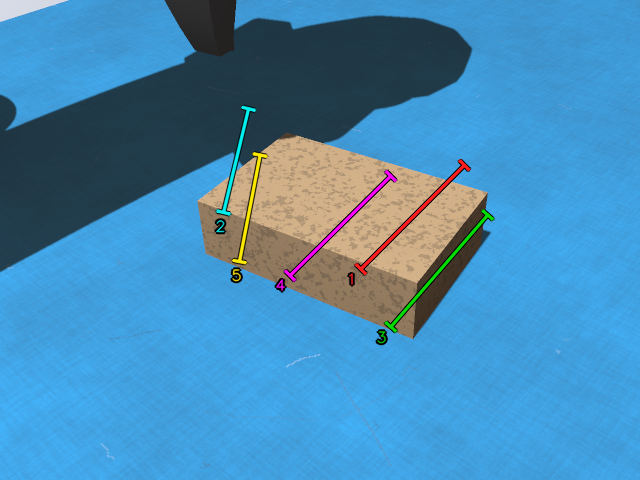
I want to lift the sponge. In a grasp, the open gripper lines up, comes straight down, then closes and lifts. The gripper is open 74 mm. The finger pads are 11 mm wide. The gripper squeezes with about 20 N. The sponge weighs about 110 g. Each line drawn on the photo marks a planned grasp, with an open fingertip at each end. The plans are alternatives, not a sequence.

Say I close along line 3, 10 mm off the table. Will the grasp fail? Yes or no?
No

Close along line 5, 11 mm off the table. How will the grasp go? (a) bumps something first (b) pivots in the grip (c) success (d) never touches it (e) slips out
e

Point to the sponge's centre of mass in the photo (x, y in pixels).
(342, 224)

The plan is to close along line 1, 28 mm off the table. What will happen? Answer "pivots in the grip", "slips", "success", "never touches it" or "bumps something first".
never touches it

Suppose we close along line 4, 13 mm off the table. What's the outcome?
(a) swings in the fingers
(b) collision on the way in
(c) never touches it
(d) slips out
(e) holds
e
